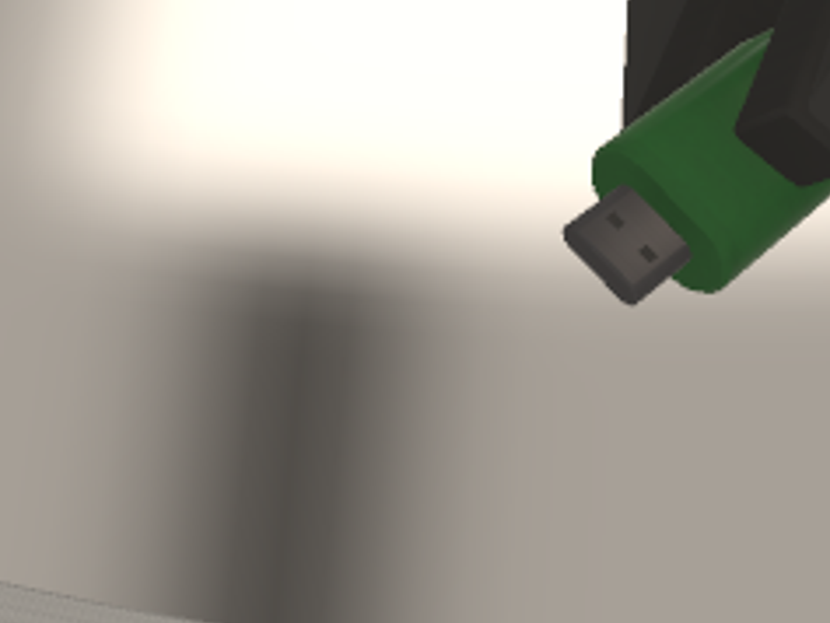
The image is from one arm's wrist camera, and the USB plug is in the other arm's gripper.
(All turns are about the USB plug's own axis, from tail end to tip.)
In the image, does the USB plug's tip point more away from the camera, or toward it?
Toward

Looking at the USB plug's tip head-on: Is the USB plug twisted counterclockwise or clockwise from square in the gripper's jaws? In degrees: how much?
22° counterclockwise
